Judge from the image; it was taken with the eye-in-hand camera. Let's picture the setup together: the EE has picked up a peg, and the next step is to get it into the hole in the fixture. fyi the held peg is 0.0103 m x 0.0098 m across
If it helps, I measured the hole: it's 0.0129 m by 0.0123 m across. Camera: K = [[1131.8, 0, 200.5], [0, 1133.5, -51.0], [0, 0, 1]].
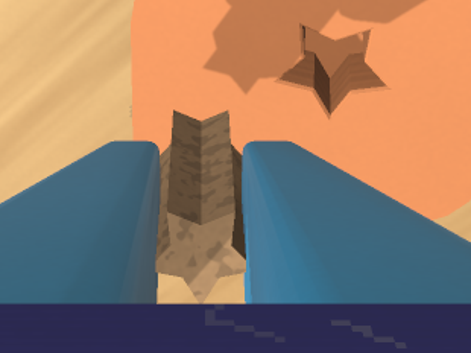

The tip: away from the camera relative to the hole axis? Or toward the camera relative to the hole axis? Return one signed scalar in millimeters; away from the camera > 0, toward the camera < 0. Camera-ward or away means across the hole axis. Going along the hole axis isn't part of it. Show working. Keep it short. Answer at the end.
Tip at (200, 145), hole at (333, 69)
Gap along the axis ≈ 9.0 mm
Pushed straight in, it lands at (208, 102)
Its miss has a component of 43.7 px away from the camera
Scale that way ≈ 7.03 px/mm
Offset = 43.7 / 7.03 = 6.2 mm
=> 6.2
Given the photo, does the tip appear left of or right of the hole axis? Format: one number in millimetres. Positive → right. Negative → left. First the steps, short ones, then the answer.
Tip at (200, 145), hole at (333, 69)
Gap along the axis ≈ 9.0 mm
Pushed straight in, it lands at (208, 102)
Its miss has a component of 122.6 px left
Scale that way ≈ 8.31 px/mm
Offset = 122.6 / 8.31 = 14.8 mm
=> -14.8
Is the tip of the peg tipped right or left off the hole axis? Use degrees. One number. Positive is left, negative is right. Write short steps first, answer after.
Tip at (200, 145)
20 mm back along its center line: (200, 228)
If it were straight, that would be at (181, 263)
The difference has a component of 17.6 px right
At about 10.11 px/mm, that's 17.6 / 10.11 = 1.7 mm
Its rear end leans asin(1.7 / 20) = 5° that way, so its tip points left
=> 5
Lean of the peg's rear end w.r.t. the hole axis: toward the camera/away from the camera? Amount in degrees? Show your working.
If it were straight, the peg would be seen about 36° from end-on
It's seen about 24° from end-on
Its rear end leans 36 - 24 = 12° toward the camera, so its tip points away from the camera
=> Toward, 12 degrees
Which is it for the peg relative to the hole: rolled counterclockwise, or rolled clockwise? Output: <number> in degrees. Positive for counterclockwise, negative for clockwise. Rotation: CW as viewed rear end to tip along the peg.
1
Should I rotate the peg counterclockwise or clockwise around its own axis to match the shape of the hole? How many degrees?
Clockwise, 1 degree
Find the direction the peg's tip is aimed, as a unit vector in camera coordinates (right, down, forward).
[0.00, -0.24, 0.97]
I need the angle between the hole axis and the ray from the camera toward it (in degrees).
32 degrees
